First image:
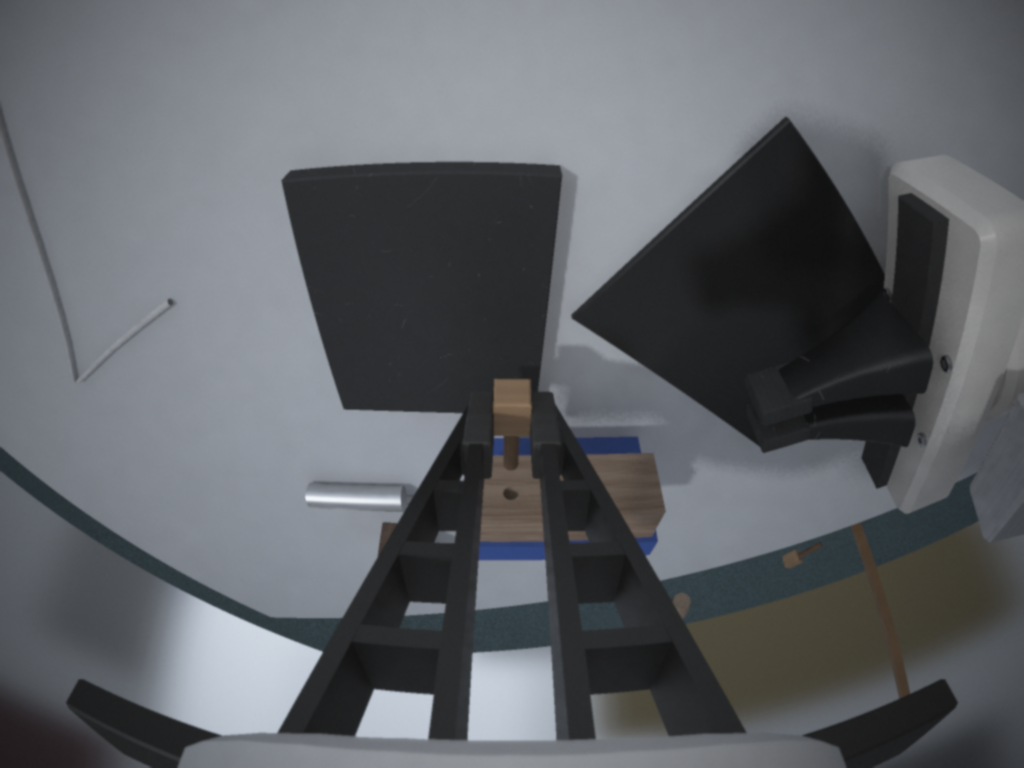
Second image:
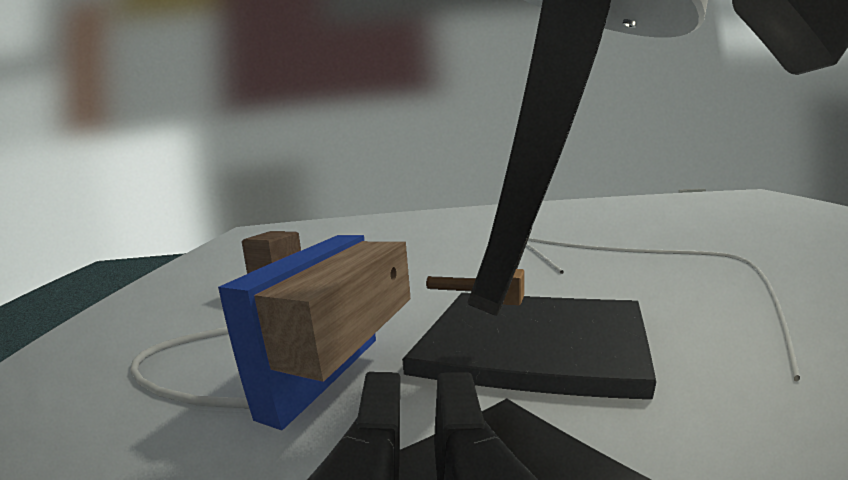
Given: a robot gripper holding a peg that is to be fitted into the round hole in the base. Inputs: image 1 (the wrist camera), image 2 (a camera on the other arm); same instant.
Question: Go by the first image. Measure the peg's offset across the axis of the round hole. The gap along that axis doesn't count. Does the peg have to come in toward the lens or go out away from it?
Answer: in
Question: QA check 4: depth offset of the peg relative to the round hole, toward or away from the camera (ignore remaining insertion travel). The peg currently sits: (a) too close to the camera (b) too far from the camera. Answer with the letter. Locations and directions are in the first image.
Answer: b
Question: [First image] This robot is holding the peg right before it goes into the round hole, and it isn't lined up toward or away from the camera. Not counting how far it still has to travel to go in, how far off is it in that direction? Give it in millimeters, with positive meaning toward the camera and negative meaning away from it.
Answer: -2.7 mm
